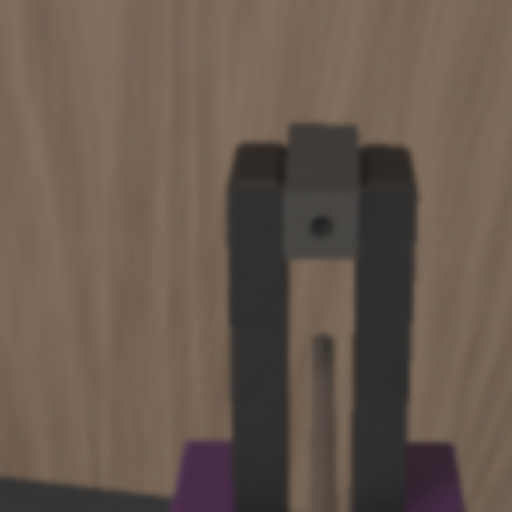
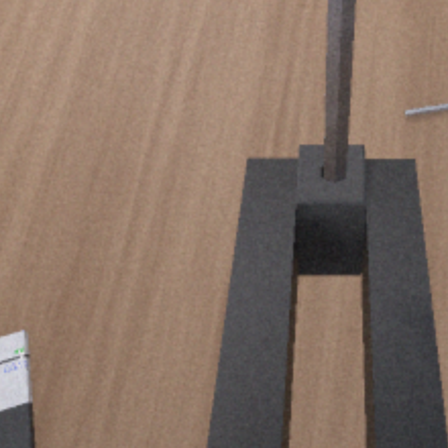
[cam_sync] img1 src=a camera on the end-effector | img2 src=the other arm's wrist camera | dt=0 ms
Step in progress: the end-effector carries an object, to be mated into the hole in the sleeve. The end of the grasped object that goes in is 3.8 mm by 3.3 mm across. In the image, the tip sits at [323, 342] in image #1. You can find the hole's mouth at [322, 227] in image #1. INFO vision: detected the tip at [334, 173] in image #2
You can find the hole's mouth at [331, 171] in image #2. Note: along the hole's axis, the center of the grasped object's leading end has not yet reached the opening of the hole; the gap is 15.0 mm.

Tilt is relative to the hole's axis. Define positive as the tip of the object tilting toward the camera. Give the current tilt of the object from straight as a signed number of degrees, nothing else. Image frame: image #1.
-4
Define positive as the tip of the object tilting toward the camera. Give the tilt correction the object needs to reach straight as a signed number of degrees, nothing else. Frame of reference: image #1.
4
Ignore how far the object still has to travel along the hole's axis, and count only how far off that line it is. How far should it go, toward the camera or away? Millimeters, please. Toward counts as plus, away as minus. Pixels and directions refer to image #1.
+11 mm
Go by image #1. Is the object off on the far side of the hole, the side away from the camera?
Yes
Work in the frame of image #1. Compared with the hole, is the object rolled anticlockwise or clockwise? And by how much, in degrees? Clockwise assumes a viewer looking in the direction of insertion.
0°
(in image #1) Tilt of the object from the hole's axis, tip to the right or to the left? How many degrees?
1° left
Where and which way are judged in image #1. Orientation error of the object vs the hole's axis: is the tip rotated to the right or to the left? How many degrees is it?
1° left
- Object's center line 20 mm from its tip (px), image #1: [323, 418]
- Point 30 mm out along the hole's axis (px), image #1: [320, 339]
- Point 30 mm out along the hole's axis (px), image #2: [334, 44]
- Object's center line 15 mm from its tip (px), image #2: [337, 98]
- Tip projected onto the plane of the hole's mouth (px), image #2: [333, 230]
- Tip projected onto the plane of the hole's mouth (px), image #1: [323, 288]
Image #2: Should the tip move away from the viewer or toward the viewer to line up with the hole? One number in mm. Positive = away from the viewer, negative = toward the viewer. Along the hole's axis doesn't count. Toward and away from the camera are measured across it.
11
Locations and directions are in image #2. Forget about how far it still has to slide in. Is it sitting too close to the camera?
Yes
